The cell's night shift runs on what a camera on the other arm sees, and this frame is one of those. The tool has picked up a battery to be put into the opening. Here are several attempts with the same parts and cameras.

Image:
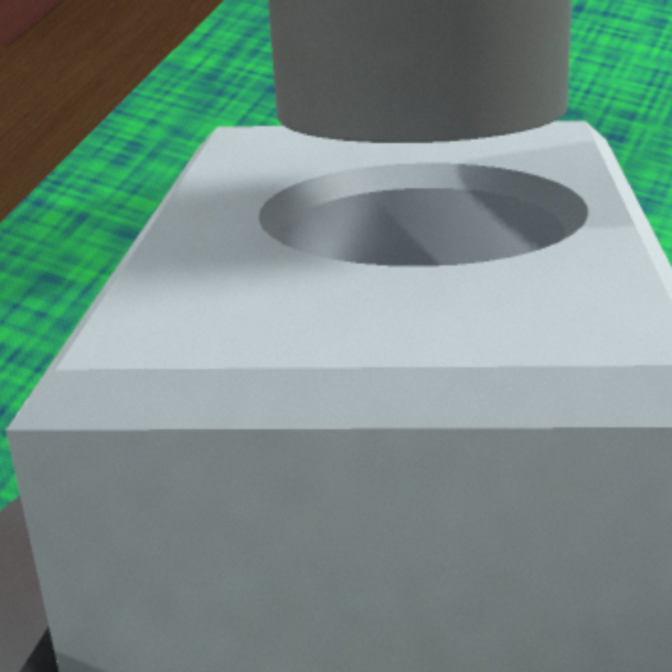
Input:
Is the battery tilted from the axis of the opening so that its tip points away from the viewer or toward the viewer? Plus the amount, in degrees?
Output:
3 degrees toward
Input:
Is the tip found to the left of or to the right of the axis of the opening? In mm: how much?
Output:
0.0 mm
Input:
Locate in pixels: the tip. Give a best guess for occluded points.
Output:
(421, 115)
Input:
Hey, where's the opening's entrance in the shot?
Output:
(422, 208)
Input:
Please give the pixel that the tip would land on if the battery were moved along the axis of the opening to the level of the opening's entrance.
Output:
(422, 208)
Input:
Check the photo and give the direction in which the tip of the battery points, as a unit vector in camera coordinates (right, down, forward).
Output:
[0.04, 0.89, 0.46]
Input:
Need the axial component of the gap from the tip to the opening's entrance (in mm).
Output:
6.9

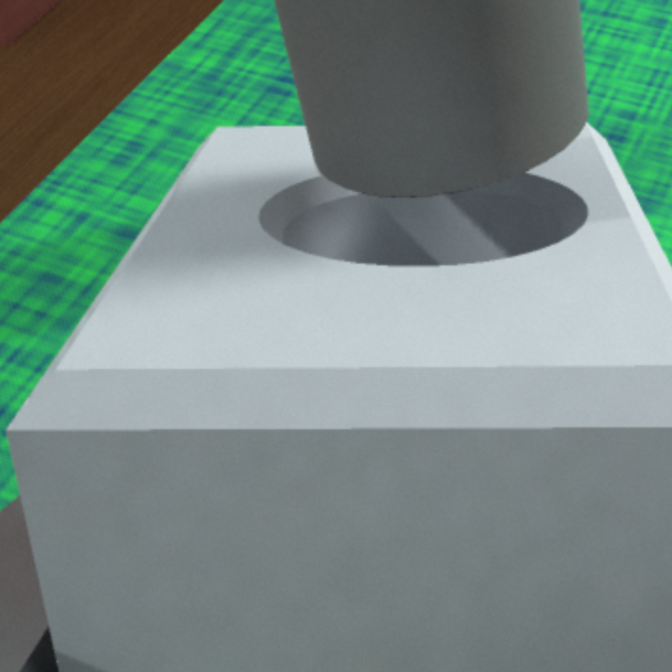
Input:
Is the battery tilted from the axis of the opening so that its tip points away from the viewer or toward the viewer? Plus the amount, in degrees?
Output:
10 degrees away
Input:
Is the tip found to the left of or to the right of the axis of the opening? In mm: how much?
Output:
2.1 mm right
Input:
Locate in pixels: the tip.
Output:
(449, 133)
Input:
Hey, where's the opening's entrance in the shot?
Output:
(422, 208)
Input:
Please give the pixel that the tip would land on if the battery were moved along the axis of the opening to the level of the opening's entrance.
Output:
(449, 195)
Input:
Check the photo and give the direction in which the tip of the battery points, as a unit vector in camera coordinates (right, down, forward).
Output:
[0.19, 0.76, 0.62]
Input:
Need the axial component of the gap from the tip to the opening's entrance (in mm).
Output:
4.8

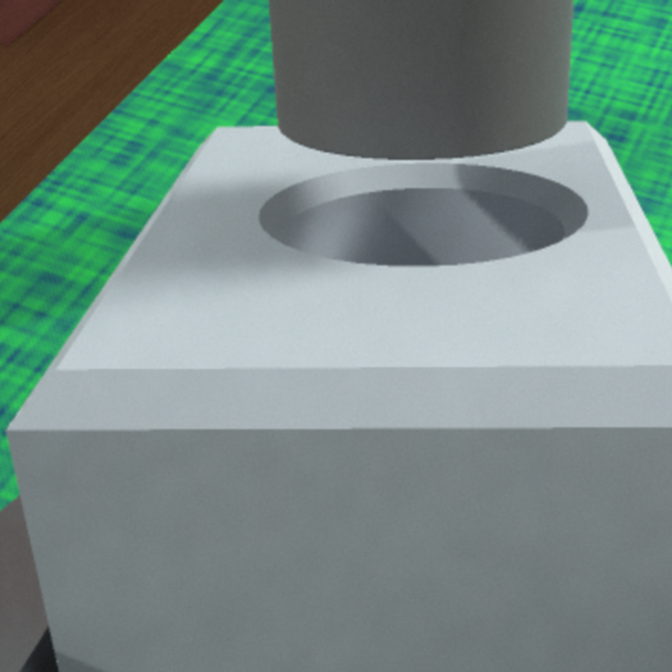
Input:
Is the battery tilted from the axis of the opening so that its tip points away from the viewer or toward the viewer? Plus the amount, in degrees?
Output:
0 degrees
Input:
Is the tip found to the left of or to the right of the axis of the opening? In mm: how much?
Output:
0.0 mm
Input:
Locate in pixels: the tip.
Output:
(421, 124)
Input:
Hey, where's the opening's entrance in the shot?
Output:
(422, 208)
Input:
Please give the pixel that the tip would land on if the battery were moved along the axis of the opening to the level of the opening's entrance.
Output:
(422, 208)
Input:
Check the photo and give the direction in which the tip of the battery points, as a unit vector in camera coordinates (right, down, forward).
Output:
[0.02, 0.87, 0.50]
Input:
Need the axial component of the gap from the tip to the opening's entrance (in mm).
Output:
6.3
